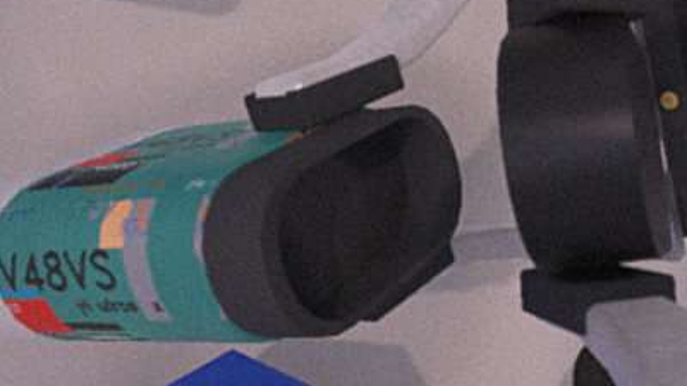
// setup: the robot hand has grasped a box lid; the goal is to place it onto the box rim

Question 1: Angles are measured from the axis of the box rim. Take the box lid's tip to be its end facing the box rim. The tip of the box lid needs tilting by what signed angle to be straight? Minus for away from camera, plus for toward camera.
-16°
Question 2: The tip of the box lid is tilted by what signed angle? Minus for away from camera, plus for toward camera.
+16°
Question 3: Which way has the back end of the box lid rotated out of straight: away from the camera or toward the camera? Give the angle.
Away from the camera, 16°
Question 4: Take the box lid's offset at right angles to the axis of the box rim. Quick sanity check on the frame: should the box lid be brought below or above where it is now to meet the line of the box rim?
Below
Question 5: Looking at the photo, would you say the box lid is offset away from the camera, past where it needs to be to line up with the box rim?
Yes
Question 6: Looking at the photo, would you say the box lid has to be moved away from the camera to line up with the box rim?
No
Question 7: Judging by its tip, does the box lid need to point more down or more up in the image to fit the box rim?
up
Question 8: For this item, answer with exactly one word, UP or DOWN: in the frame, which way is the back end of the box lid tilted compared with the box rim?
UP
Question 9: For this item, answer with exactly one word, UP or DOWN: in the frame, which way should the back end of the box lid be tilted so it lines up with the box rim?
DOWN
